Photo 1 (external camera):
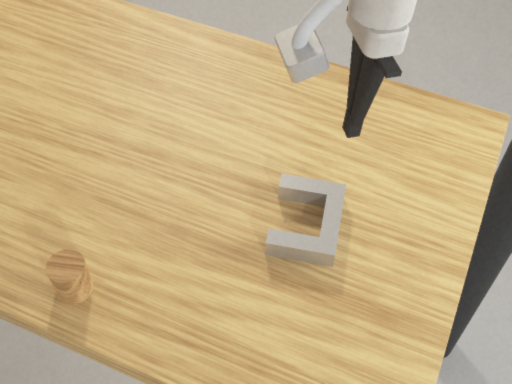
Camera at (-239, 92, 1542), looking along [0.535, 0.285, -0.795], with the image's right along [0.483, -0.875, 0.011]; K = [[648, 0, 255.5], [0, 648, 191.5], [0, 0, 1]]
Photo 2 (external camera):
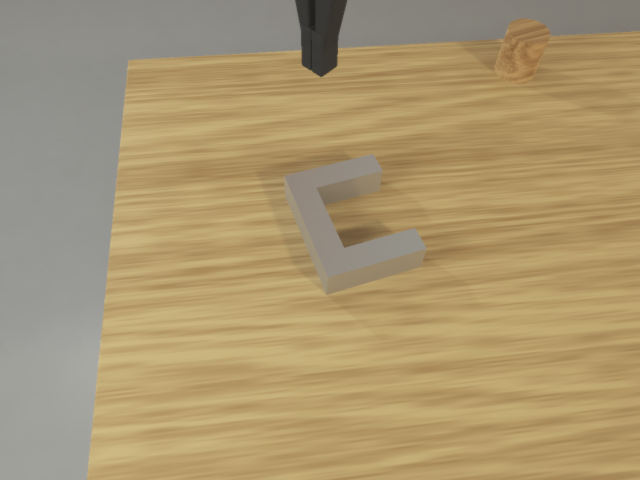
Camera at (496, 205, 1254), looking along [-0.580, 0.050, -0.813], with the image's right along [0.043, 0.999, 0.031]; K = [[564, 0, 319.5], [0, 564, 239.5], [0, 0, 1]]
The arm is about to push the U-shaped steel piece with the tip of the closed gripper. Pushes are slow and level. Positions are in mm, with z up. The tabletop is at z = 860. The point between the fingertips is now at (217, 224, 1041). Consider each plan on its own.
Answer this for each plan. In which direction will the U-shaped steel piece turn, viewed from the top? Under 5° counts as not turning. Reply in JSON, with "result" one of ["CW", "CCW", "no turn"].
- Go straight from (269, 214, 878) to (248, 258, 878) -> {"result": "CCW"}
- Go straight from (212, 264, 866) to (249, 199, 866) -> {"result": "CW"}
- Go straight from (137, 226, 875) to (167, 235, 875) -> {"result": "no turn"}
